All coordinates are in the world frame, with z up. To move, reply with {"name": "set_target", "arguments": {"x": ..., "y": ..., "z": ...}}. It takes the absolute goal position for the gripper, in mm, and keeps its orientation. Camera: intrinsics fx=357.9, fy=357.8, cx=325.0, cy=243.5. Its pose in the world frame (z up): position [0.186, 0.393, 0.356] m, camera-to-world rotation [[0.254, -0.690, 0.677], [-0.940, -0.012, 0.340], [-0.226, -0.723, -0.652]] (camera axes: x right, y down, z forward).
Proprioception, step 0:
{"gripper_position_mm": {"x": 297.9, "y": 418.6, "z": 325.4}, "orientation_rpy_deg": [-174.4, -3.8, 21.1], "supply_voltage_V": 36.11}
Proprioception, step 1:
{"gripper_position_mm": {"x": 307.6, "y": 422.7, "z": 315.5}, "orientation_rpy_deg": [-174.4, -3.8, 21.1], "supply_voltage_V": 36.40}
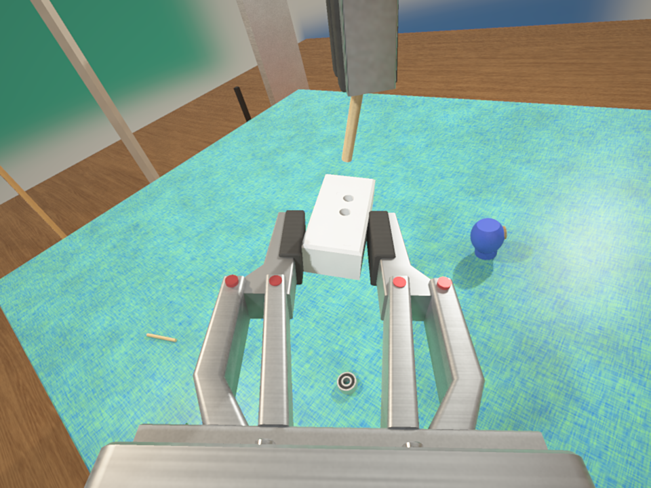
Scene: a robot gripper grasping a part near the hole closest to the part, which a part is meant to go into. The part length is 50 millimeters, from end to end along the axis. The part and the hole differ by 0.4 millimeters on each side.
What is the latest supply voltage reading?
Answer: 36.40 V
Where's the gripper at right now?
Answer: {"x": 307.6, "y": 422.7, "z": 315.5}
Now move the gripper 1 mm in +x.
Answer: {"name": "set_target", "arguments": {"x": 308.6, "y": 422.7, "z": 315.5}}
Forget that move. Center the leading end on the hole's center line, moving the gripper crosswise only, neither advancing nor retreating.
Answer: {"name": "set_target", "arguments": {"x": 308.7, "y": 421.6, "z": 315.3}}
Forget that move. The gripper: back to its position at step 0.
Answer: {"name": "set_target", "arguments": {"x": 297.9, "y": 418.6, "z": 325.4}}
